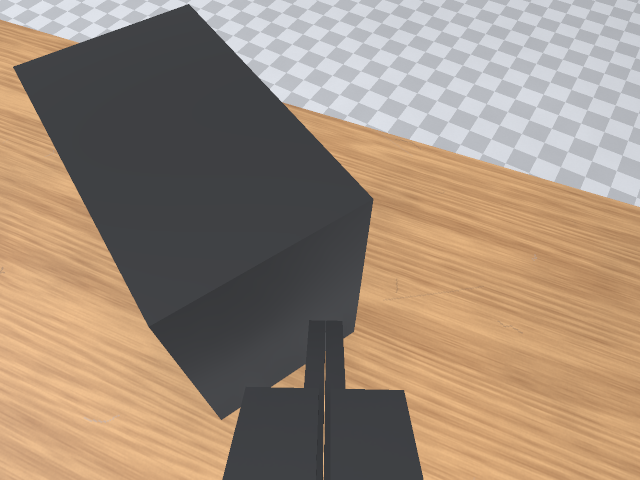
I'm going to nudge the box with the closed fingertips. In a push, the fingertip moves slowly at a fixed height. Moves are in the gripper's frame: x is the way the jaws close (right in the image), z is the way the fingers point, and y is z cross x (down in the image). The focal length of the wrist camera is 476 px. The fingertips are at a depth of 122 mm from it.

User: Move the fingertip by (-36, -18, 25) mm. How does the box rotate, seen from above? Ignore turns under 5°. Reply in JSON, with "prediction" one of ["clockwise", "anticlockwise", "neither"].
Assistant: {"prediction": "clockwise"}
